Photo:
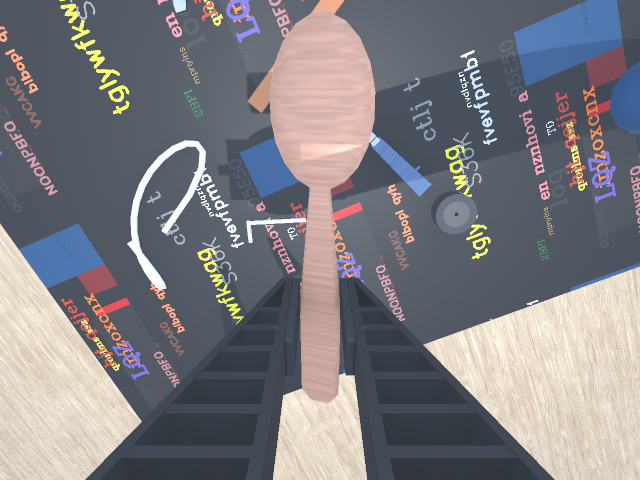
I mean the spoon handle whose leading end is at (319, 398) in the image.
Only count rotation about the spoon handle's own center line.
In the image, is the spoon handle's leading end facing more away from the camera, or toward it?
away
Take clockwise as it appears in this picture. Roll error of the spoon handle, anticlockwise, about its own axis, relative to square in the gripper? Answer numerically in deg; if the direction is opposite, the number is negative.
-18.8
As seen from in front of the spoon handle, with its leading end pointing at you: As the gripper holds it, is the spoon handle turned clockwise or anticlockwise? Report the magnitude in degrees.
anticlockwise, 18.8 deg
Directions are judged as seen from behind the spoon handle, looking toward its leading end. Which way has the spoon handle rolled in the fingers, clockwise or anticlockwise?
clockwise
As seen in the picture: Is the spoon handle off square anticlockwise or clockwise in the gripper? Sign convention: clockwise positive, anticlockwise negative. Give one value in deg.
18.8
